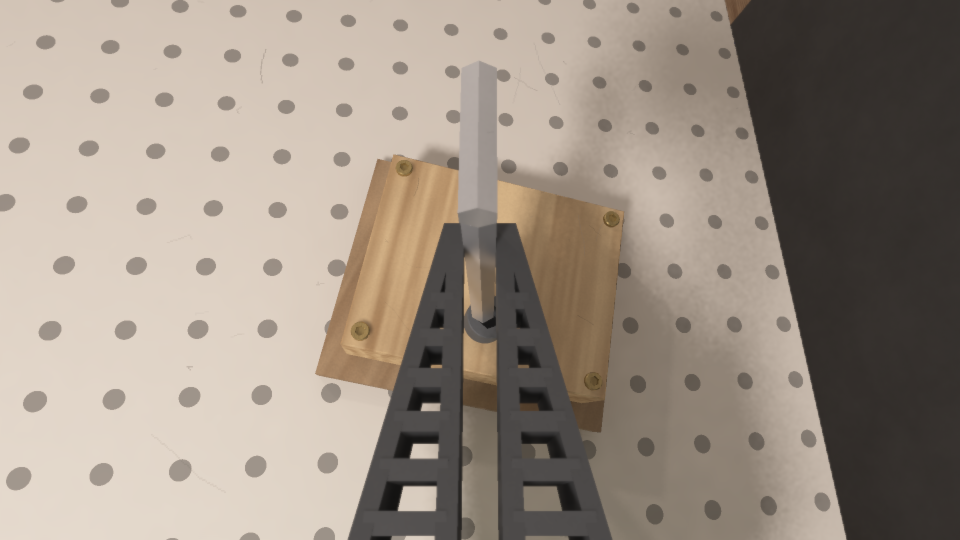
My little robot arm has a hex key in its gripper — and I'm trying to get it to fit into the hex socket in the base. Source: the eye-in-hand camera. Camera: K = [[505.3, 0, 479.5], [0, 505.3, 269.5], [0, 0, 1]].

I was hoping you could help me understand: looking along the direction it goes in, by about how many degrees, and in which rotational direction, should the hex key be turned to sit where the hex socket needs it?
10° clockwise

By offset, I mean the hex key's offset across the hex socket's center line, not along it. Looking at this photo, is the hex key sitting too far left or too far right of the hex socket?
It's sitting too far left.

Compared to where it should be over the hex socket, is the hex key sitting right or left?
left

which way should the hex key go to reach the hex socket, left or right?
right

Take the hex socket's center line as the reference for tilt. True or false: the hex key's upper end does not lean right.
true

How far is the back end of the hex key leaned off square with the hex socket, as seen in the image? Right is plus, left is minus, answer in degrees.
-10°

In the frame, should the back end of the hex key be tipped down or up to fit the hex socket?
down

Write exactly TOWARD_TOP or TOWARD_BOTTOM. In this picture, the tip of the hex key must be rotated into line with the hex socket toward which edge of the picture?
TOWARD_TOP
